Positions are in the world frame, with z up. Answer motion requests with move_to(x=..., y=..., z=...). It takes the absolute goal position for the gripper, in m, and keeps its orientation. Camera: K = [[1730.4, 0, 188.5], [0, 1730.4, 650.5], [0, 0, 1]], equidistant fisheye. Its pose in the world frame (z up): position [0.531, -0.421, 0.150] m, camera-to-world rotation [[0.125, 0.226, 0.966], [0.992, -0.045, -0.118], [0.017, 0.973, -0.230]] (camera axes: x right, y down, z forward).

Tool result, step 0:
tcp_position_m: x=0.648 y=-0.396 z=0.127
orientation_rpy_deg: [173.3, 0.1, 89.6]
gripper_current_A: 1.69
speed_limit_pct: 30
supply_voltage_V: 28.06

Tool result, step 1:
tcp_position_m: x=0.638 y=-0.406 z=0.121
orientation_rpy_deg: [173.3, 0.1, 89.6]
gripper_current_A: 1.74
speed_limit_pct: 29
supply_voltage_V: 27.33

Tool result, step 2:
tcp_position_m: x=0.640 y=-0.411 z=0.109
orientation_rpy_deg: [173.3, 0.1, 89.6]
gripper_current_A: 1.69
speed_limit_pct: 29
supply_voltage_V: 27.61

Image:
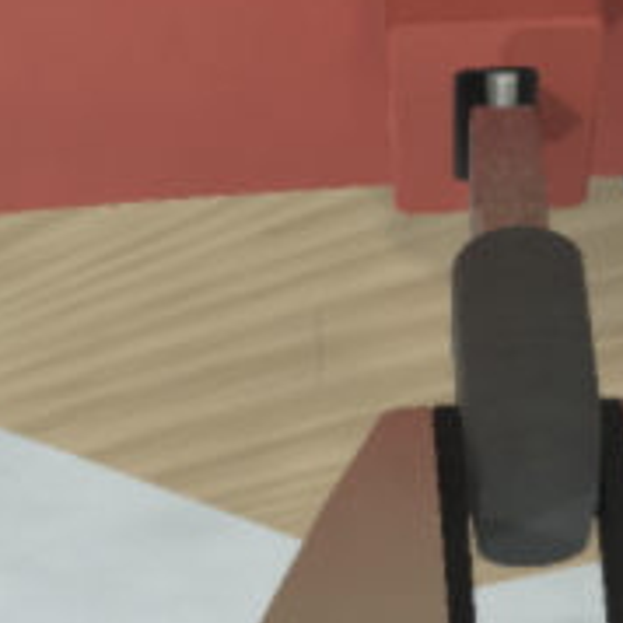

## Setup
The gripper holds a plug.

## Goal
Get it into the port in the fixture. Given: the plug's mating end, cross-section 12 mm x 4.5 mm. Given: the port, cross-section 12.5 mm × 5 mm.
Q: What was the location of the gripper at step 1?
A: x=0.638 y=-0.406 z=0.121
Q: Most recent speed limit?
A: 29%
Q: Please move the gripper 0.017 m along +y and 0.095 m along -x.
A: move_to(x=0.545, y=-0.394, z=0.109)
